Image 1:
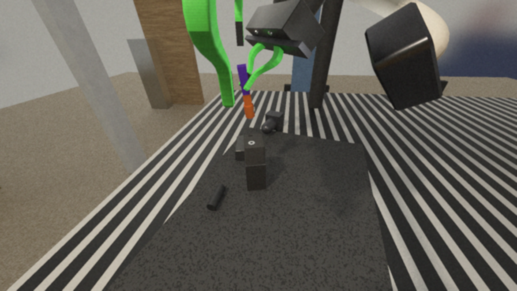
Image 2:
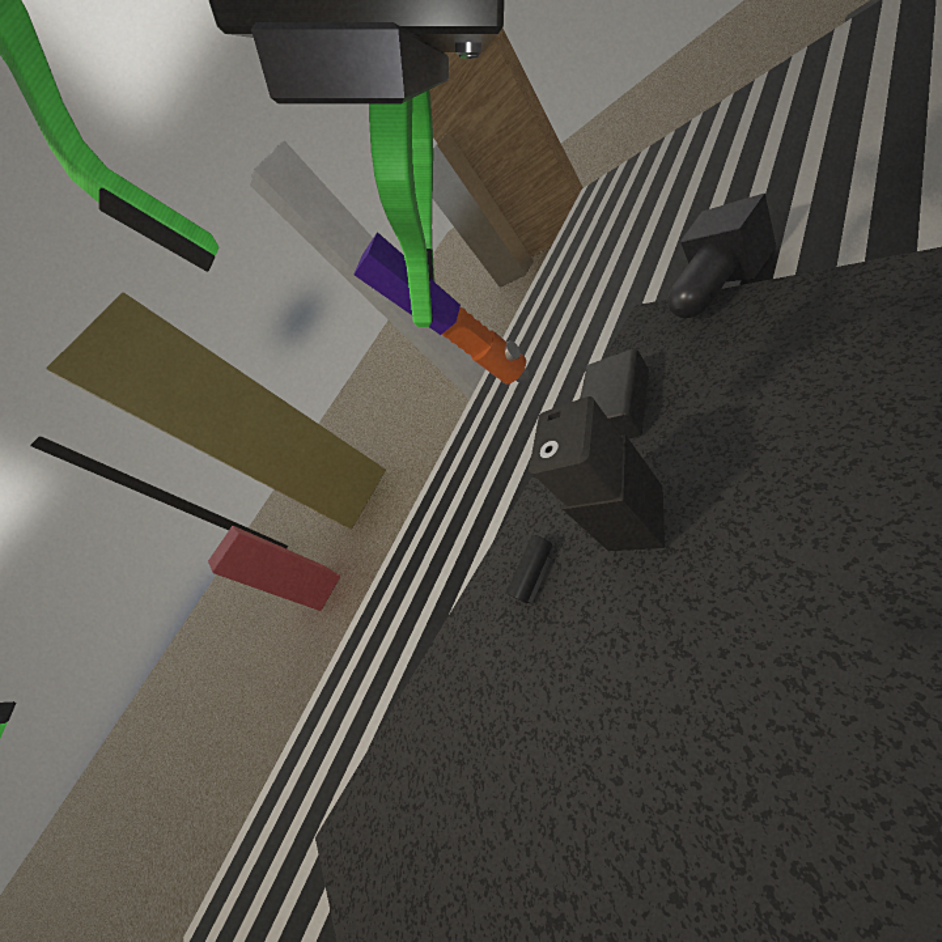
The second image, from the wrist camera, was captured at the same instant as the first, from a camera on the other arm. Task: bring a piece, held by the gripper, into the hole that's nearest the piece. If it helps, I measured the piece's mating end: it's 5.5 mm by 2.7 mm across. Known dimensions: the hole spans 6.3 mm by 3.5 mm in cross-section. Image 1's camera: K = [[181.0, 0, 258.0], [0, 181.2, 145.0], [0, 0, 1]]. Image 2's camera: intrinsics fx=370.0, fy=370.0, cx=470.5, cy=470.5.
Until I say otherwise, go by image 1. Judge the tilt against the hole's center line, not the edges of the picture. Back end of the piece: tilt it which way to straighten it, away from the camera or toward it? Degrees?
Away from the camera, 7.8°

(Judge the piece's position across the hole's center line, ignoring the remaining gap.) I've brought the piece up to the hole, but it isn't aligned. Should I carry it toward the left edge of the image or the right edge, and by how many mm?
The left edge, 1.6 mm

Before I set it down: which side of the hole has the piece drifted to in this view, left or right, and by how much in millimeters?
Right, 1.6 millimeters

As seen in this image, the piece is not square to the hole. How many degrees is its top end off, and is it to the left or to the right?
6.0 degrees, to the left

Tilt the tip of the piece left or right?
Left
